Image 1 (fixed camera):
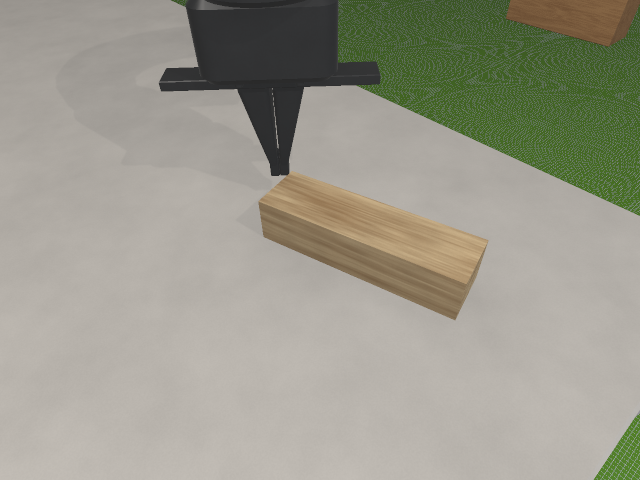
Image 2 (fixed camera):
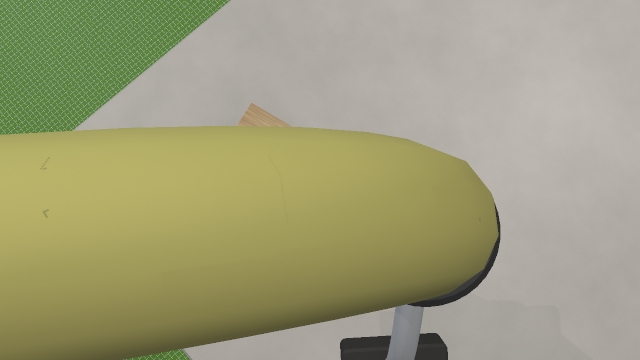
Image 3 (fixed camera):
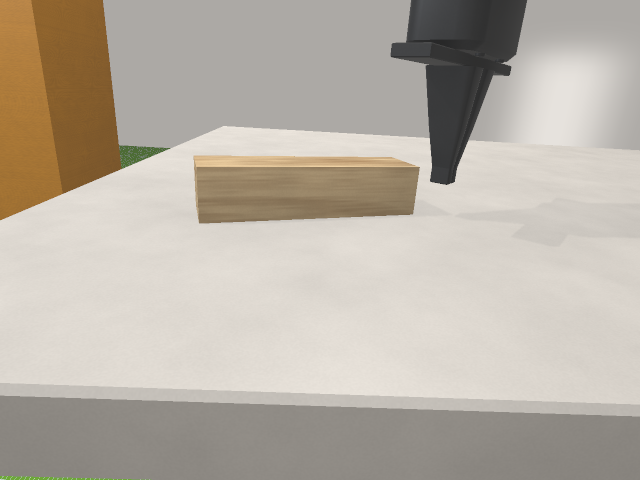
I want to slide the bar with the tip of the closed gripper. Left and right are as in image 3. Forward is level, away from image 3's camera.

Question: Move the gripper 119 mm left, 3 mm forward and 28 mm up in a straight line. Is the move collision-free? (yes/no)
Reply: no
